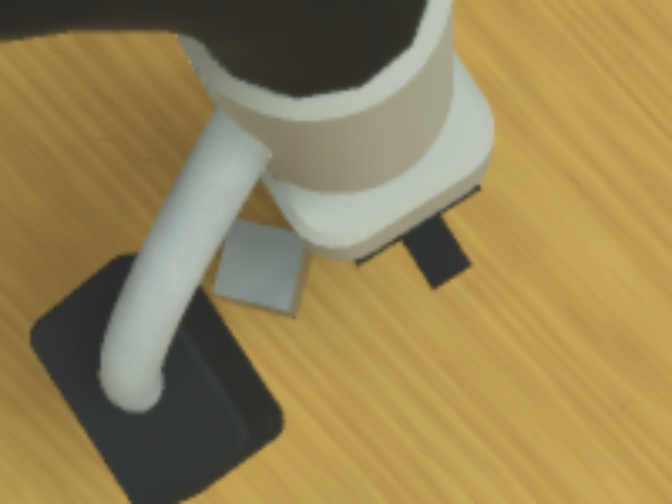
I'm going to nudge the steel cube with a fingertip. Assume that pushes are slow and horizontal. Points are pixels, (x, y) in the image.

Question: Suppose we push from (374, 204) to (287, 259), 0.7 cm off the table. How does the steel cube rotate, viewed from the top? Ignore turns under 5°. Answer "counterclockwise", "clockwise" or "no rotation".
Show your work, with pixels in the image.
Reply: In the image, it goes mostly left.
The center of mass is at (264, 269).
The push's line passes through the center of mass.
Pushing left, through the center of mass, slides it with almost no turn.
Answer: no rotation
